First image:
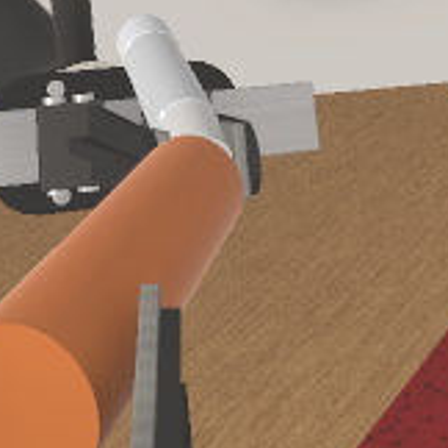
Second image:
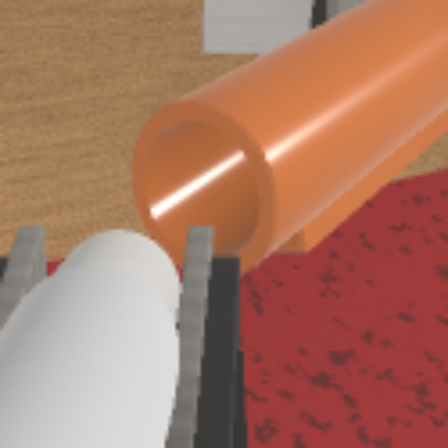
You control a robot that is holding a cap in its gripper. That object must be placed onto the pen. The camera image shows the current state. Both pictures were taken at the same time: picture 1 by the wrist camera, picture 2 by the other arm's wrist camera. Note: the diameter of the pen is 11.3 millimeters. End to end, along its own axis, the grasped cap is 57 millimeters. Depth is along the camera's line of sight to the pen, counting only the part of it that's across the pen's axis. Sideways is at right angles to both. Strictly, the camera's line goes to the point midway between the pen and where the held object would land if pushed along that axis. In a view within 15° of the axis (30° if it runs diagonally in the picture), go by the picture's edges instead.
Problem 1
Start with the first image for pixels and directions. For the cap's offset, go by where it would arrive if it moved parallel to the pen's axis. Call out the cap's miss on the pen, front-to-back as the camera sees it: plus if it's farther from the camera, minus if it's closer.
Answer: -7 mm
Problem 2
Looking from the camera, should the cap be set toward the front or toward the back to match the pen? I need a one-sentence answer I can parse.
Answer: It should be set toward the back.
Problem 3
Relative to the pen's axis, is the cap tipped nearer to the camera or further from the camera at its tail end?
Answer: Nearer
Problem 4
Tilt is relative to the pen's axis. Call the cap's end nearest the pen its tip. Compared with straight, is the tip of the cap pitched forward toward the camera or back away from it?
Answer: The tip is pitched back away from the camera.
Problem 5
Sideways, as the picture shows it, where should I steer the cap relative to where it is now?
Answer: Further right
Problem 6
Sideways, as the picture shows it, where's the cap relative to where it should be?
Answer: Too far left
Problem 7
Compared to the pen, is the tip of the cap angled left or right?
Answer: Right.
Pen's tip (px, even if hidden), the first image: (216, 191)
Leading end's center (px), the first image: (192, 187)
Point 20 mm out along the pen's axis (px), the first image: (252, 266)
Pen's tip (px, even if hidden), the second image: (131, 266)
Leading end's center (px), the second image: (200, 190)
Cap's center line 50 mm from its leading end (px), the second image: (412, 49)
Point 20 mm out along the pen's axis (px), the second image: (155, 209)
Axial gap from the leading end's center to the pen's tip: 6 mm
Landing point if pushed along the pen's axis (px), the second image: (195, 206)
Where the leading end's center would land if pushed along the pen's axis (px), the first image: (183, 167)
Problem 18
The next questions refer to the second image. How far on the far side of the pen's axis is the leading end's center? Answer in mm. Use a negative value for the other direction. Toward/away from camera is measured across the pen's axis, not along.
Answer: -6
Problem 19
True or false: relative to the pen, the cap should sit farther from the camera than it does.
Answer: True
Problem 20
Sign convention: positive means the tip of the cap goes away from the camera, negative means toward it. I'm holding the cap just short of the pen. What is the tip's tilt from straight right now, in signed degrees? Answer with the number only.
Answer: 20
